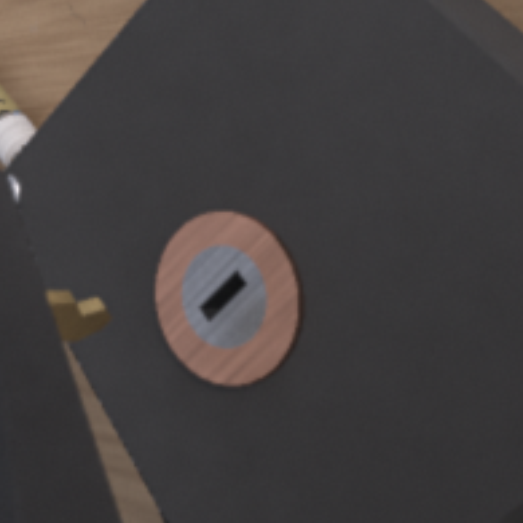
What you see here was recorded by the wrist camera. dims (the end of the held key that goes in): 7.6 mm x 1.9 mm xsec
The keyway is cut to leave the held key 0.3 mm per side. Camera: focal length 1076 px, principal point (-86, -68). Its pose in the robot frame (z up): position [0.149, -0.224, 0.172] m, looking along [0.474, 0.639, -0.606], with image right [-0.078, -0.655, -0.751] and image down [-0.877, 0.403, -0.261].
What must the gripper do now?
Twist the held key 2° clockwise, as seen from its rear end. Shift the held key 4.1 mm toward the top of the picture and 7.5 mm to the near side. Then guide it straight in.
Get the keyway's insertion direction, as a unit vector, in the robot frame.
[0.00, 0.00, -1.00]
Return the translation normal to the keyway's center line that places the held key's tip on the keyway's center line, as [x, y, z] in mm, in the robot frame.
[2.2, -8.2, 0.0]
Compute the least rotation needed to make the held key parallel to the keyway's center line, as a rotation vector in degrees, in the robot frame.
[-2, -1, 0]
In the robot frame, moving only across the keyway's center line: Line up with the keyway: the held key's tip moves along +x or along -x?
+x
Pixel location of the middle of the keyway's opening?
(223, 296)
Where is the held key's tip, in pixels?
(103, 318)
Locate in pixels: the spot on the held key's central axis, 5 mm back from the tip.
(79, 315)
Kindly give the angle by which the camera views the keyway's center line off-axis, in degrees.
34°
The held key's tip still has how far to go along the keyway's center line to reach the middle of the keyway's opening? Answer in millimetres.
16.3 mm
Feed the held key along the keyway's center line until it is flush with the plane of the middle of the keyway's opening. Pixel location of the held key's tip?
(177, 323)
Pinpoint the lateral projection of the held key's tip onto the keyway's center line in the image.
(149, 288)
